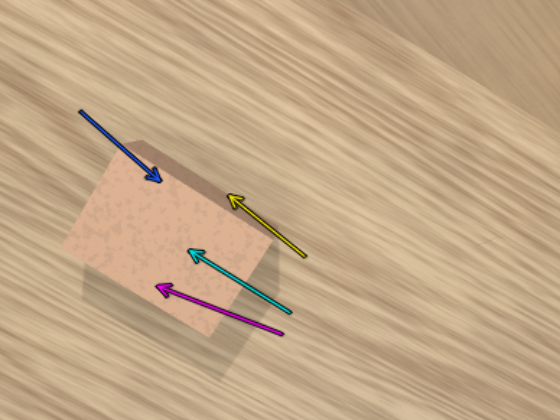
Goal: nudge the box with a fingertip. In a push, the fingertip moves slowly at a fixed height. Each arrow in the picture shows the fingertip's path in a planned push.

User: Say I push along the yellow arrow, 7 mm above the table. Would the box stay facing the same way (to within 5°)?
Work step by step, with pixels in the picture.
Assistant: The push goes from (304, 256) to (229, 196).
In the picture, it goes mostly left.
The center of mass is at (175, 236). Projected to the push's height, it's at (179, 232).
The push's line passes above the center of mass.
Pushing left, above the center of mass, turns it counterclockwise.
Answer: No.
